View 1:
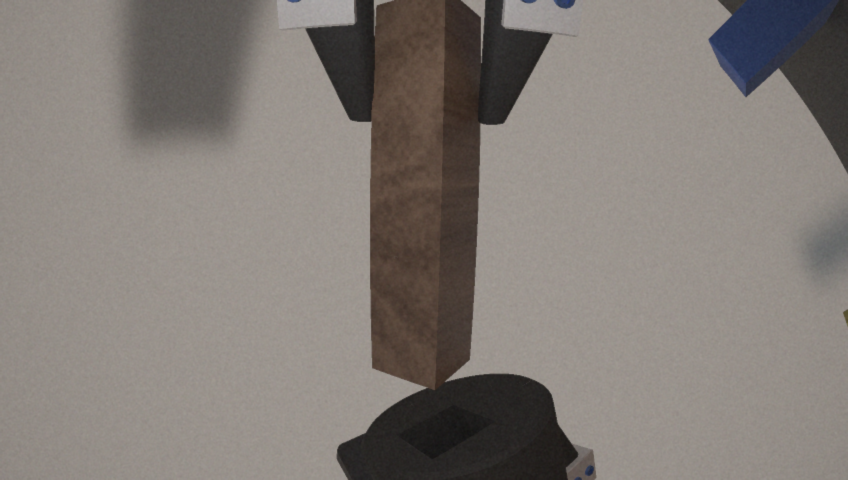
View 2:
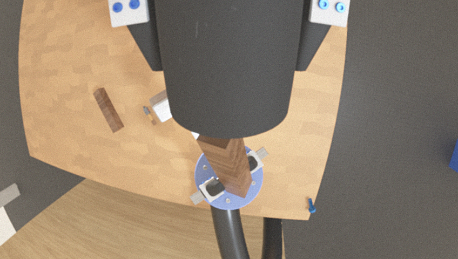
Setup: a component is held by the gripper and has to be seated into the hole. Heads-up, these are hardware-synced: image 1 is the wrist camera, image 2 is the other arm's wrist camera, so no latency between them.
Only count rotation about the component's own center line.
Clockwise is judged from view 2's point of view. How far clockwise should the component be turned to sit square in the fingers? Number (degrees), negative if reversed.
32

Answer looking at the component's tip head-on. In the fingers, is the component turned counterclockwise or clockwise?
counterclockwise
